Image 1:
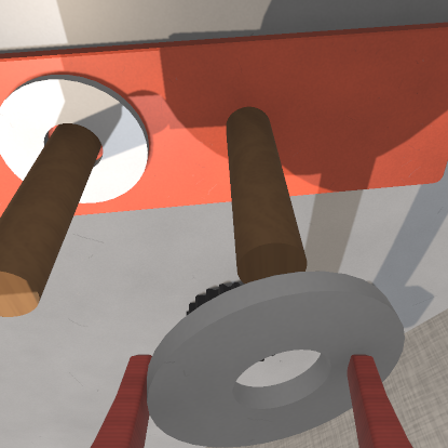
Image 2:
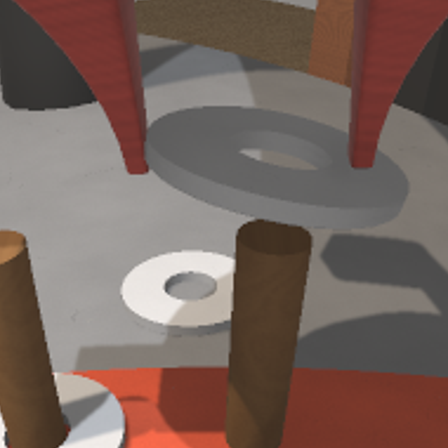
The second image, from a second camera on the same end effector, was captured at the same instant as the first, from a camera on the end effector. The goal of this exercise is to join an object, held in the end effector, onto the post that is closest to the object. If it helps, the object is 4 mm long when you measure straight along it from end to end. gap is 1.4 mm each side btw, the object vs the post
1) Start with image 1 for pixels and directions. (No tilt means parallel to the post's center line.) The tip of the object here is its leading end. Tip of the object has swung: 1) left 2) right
1
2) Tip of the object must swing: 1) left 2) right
2
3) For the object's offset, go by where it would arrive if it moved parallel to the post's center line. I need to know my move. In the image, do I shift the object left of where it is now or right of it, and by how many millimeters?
Right of it, 2.0 mm
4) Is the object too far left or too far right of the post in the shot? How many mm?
Left, 2.0 mm
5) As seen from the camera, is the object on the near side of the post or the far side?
far
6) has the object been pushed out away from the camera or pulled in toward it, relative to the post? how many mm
pushed out away from the camera, 4.1 mm
